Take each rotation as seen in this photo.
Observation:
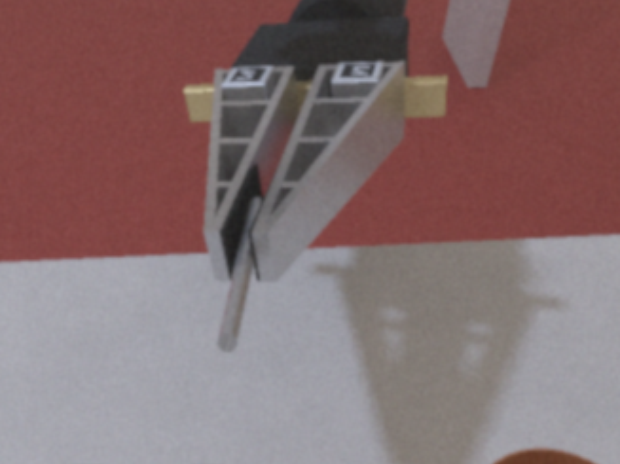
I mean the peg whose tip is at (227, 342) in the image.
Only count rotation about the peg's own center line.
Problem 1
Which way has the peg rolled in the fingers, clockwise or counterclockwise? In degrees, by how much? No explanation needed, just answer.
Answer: 21.9° clockwise

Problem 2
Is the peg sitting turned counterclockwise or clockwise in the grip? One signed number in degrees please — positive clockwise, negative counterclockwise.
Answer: 21.9
